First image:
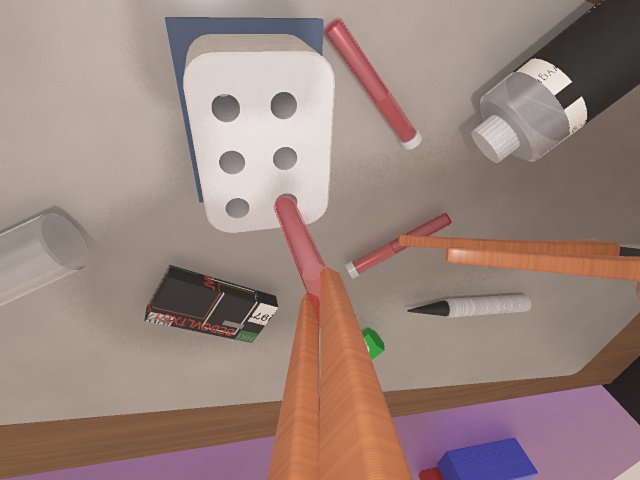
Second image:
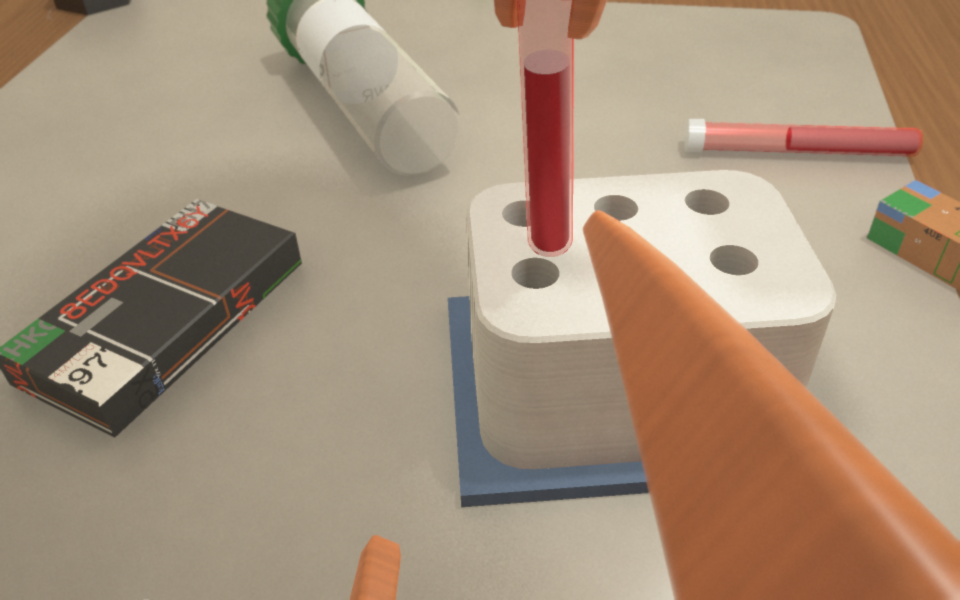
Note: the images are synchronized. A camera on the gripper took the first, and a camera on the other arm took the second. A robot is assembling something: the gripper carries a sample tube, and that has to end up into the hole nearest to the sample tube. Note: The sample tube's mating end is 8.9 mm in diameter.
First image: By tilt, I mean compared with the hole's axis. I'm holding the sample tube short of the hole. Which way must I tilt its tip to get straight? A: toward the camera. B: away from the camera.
B

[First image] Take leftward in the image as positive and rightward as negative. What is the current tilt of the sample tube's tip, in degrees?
2.8°

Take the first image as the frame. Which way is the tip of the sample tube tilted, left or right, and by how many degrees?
Left, 2.8 degrees

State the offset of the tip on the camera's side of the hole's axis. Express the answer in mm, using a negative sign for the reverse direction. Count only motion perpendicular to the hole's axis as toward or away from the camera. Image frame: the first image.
3.5

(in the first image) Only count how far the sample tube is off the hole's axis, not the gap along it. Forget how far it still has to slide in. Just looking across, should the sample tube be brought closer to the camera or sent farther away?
farther away

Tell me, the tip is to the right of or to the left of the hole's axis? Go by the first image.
left
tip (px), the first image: [283, 204]
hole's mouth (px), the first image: [286, 203]
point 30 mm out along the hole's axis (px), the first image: [301, 245]
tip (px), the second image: [550, 243]
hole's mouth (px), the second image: [535, 272]
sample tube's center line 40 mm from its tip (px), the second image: [546, 63]
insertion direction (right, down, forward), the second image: [0.02, 0.74, 0.67]
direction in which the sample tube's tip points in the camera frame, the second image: [0.07, 0.69, 0.72]
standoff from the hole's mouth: 5.8 mm
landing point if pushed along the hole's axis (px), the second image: [549, 265]
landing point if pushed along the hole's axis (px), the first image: [281, 197]

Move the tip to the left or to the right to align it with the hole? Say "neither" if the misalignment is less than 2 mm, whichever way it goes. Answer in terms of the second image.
left

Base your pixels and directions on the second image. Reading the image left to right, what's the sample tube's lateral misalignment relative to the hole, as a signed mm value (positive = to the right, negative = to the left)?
+2.8 mm
